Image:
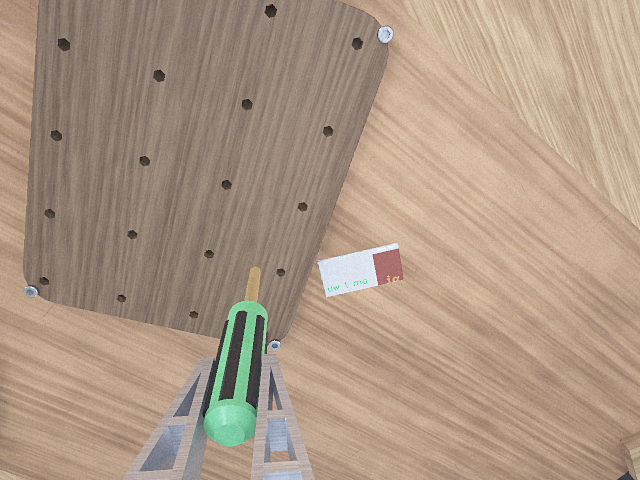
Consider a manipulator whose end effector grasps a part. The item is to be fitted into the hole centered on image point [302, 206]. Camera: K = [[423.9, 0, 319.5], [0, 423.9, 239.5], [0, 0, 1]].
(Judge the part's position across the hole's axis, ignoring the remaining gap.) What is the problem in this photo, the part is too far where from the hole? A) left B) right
A
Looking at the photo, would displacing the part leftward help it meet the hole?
No
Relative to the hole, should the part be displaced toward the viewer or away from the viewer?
Toward the viewer
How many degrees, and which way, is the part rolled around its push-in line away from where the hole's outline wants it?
20° counterclockwise.
